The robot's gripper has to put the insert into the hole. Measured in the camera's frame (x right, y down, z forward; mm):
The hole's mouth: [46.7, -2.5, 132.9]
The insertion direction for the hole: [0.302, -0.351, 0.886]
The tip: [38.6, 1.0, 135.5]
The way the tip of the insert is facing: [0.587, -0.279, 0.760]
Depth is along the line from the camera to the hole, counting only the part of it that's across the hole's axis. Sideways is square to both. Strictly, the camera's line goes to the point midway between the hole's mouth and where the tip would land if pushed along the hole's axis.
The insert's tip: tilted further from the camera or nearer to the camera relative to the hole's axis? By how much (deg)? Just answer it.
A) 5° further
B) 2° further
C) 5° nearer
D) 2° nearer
B
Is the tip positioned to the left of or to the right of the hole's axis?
left
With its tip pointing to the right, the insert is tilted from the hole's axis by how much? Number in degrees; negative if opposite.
18
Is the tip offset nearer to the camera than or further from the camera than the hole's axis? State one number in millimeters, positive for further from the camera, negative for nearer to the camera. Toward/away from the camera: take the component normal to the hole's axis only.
3.7
